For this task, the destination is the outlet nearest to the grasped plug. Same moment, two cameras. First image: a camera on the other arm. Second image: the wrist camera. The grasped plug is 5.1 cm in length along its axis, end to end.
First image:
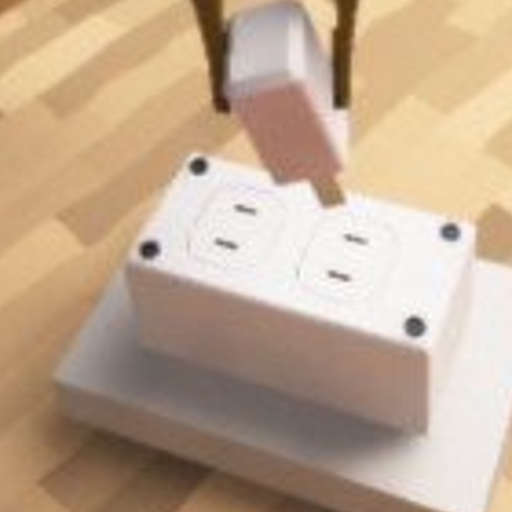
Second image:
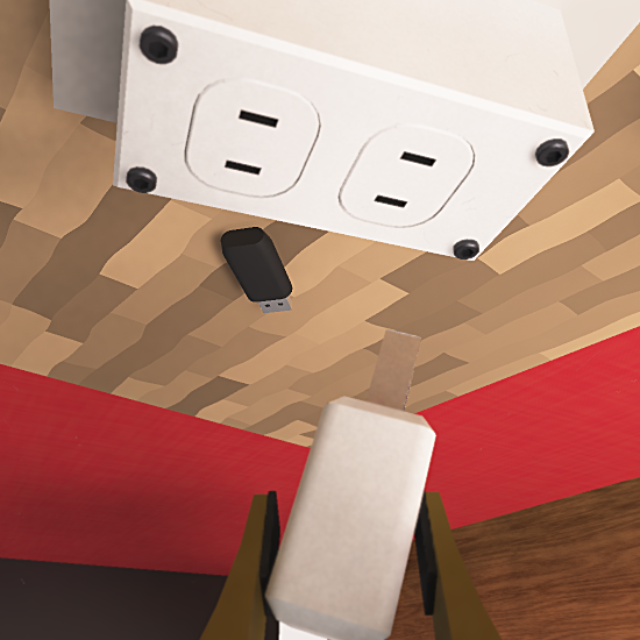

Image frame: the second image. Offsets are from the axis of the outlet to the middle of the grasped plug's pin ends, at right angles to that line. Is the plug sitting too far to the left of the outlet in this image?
Yes
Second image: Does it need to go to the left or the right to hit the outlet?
right
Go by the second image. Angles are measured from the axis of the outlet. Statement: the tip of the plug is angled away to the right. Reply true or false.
true
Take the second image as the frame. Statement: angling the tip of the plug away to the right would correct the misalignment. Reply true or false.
false
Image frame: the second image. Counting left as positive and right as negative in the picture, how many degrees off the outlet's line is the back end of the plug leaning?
17.0°
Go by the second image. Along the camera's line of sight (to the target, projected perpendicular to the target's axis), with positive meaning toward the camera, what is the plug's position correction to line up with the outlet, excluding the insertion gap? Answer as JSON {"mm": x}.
{"mm": 6}
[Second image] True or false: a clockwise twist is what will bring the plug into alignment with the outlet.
True
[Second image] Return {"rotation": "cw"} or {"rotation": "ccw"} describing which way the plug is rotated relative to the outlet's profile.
{"rotation": "ccw"}
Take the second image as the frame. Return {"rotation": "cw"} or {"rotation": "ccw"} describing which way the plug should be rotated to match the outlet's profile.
{"rotation": "cw"}
